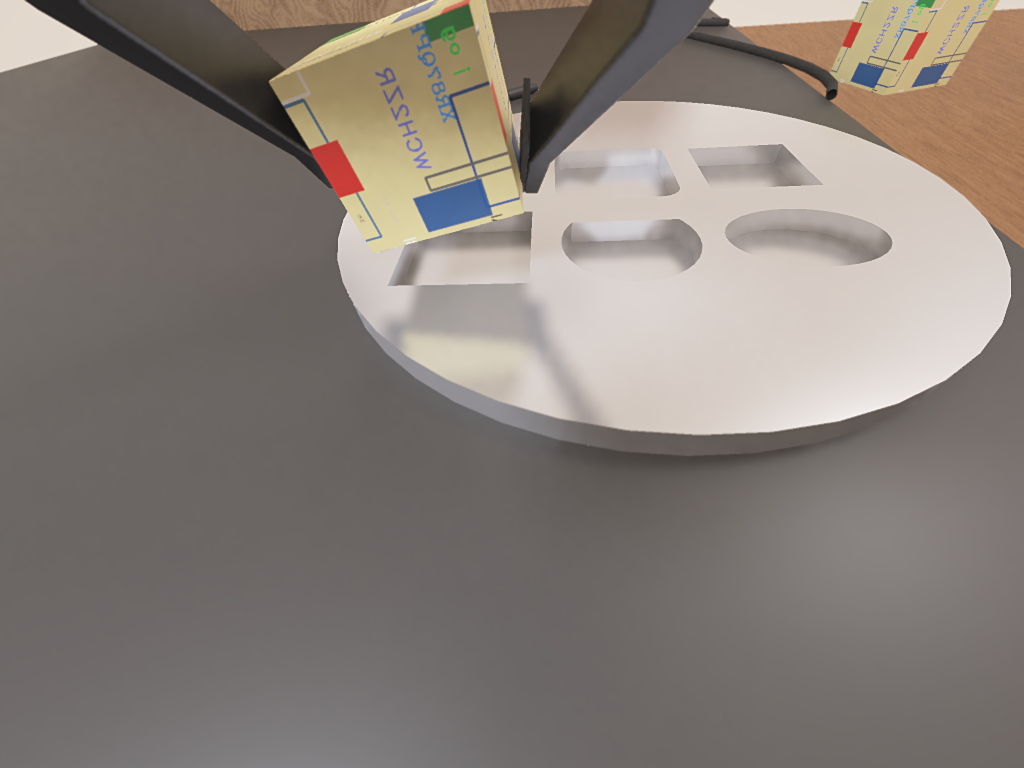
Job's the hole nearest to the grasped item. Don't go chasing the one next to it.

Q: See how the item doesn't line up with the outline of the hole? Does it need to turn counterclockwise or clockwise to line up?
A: clockwise
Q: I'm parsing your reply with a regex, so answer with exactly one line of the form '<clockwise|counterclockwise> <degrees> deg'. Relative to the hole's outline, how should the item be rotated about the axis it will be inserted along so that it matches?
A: clockwise 3 deg
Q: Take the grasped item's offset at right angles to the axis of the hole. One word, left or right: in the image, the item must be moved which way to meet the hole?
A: right
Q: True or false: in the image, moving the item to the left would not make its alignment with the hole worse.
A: False
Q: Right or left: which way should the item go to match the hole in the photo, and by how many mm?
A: Right, 1.7 mm
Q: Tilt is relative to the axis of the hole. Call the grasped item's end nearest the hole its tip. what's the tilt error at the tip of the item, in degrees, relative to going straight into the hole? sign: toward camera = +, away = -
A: +2°
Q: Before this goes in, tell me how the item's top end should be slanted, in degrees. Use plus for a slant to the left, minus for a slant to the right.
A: -11°
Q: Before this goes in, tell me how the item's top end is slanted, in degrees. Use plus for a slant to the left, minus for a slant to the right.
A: +11°
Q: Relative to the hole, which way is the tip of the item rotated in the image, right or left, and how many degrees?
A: Right, 11 degrees
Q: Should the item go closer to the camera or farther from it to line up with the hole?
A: Farther
